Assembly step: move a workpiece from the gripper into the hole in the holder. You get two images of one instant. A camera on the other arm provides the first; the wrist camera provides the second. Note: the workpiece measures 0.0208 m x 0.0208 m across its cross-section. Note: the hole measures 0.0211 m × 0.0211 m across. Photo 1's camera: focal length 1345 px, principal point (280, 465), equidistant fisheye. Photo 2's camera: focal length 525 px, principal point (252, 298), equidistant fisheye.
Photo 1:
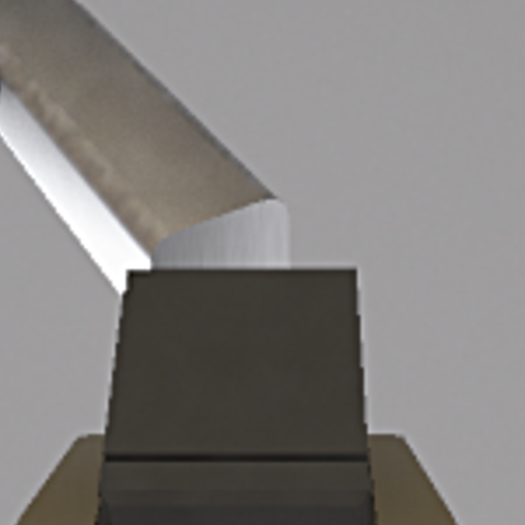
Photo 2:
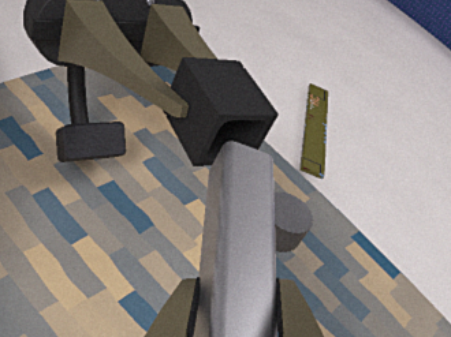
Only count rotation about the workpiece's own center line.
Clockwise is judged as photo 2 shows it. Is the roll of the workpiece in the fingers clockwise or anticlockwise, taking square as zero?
clockwise

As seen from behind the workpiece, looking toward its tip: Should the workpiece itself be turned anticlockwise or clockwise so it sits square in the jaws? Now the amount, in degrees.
anticlockwise, 24.7°

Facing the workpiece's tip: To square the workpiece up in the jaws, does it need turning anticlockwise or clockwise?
clockwise

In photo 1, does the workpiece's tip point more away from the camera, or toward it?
toward

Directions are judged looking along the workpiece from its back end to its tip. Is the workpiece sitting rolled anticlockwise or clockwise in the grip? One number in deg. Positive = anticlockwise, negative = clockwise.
-24.7
